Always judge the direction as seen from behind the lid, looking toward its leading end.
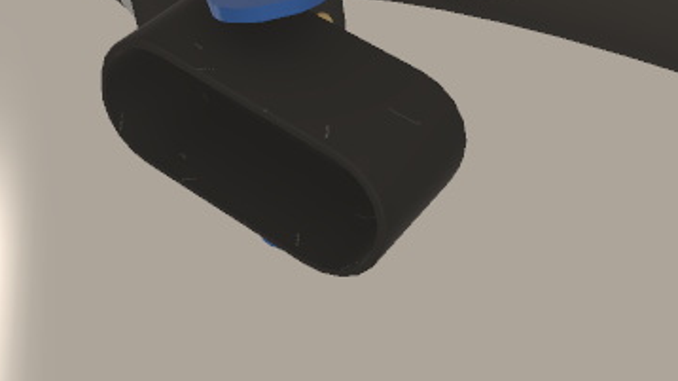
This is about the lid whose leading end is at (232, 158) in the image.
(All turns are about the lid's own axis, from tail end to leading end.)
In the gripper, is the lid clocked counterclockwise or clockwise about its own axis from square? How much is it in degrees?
26° counterclockwise
